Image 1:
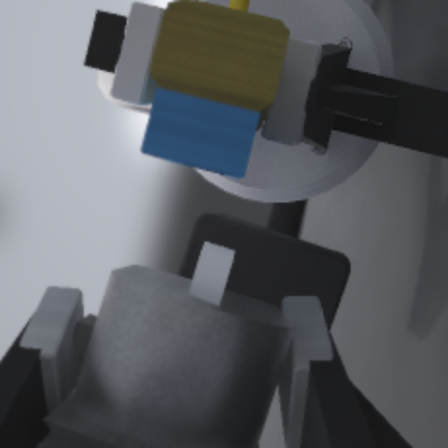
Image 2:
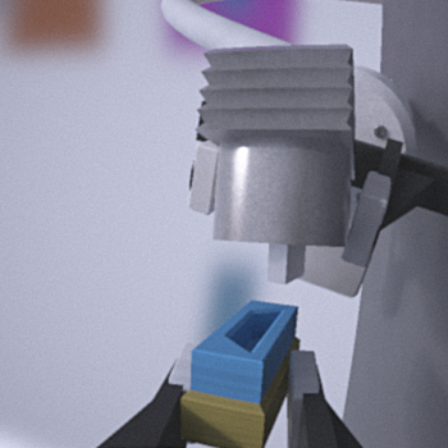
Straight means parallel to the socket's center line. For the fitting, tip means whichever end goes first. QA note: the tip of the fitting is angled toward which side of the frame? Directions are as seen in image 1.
Right
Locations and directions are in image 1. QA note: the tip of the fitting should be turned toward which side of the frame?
Left
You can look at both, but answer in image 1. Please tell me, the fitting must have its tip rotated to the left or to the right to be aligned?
To the left.
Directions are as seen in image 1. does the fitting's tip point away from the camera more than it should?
yes
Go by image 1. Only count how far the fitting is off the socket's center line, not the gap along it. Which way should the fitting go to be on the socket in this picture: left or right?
left
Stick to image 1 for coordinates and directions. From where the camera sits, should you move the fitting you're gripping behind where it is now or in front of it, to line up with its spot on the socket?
Behind
